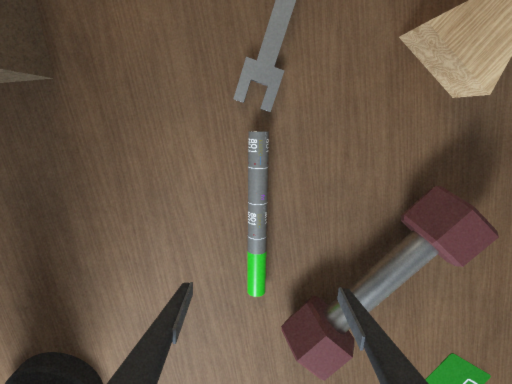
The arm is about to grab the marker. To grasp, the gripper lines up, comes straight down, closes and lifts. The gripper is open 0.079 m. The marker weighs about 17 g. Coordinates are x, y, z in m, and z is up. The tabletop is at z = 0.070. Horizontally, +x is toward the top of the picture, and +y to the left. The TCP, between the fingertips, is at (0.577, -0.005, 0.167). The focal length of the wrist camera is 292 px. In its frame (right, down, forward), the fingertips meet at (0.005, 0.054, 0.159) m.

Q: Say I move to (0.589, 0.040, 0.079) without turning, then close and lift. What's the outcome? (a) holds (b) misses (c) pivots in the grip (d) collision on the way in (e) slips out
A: d
